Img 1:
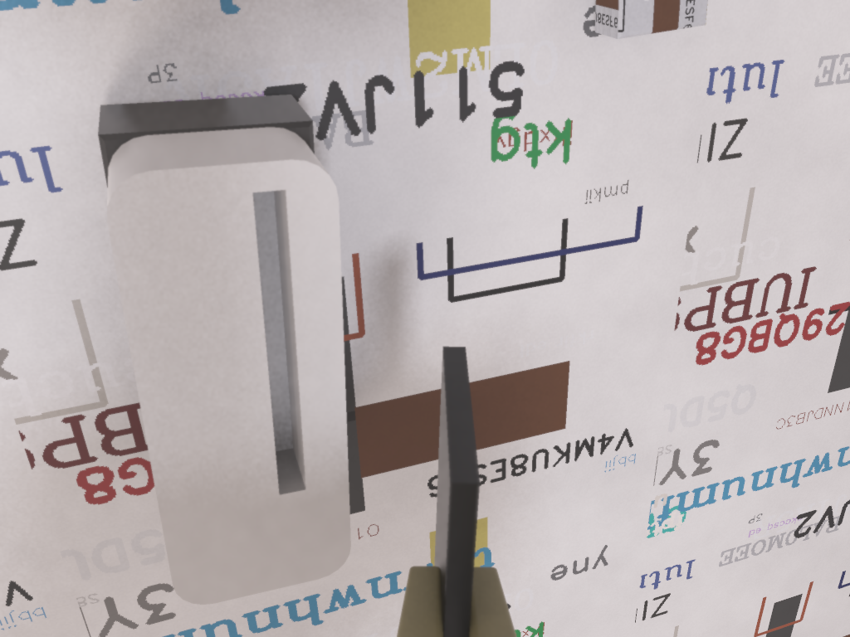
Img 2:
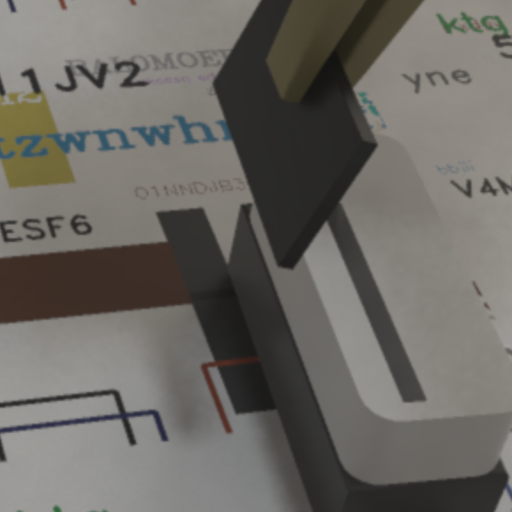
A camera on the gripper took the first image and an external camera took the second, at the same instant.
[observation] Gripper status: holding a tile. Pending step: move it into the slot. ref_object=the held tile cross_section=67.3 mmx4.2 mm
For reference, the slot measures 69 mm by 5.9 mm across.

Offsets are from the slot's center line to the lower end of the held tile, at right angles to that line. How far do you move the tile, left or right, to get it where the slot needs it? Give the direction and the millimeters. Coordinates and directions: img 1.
18.7 mm left
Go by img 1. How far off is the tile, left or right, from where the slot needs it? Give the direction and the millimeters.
18.7 mm right
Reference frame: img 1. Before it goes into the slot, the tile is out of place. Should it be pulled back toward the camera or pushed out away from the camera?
Pulled back
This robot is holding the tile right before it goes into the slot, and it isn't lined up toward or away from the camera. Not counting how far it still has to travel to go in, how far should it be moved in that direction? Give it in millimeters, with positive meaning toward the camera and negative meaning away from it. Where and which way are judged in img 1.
+32.2 mm
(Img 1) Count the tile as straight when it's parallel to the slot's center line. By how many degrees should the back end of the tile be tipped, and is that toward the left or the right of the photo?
17°, toward the right.
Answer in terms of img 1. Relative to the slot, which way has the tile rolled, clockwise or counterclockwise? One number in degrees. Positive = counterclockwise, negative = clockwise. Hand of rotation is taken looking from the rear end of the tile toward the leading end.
-1
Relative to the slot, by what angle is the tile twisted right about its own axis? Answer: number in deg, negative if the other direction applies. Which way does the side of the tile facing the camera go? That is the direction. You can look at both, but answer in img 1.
+1
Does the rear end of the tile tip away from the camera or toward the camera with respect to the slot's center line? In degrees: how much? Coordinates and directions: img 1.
Toward, 7 deg
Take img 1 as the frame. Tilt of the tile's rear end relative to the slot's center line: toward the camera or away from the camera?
Toward
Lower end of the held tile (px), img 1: [447, 491]
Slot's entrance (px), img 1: [282, 357]
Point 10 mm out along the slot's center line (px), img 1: [291, 383]
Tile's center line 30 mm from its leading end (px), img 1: [453, 607]
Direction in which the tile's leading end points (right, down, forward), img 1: [-0.01, -0.46, 0.89]
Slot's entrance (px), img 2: [370, 297]
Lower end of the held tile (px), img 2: [249, 172]
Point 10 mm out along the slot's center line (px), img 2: [379, 267]
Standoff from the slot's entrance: 21.2 mm
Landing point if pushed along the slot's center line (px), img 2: [236, 236]
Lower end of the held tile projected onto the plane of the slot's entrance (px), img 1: [415, 432]
